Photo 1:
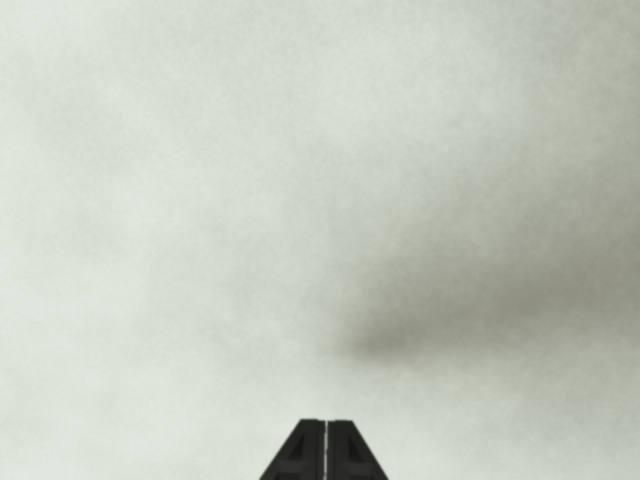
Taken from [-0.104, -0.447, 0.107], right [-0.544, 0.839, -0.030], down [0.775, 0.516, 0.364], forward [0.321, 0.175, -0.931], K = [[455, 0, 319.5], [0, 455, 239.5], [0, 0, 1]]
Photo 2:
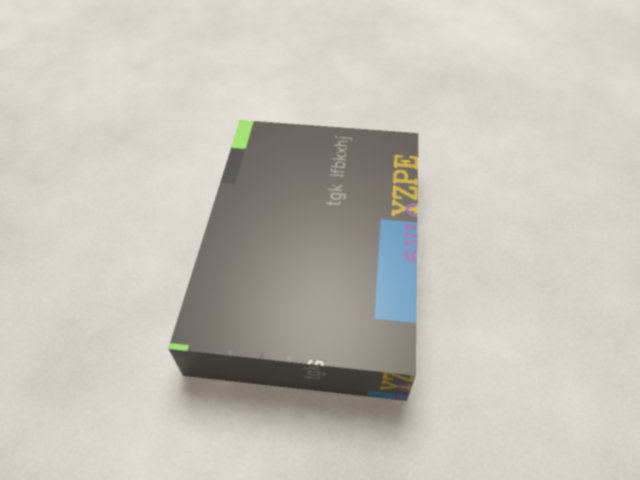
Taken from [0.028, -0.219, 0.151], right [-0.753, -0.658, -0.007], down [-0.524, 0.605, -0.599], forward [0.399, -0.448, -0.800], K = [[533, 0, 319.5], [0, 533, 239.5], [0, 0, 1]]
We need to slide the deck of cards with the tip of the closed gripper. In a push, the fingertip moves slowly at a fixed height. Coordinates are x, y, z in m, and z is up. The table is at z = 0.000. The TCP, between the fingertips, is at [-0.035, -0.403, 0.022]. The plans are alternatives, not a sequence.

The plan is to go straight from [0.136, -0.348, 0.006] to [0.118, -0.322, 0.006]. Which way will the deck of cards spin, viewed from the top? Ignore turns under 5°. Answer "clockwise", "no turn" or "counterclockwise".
no turn

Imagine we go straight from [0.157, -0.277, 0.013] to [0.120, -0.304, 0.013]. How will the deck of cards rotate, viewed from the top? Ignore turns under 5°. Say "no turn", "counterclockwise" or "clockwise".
clockwise

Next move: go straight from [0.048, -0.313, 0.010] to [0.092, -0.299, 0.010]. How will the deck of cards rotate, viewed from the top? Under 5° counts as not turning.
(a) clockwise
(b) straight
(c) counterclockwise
b
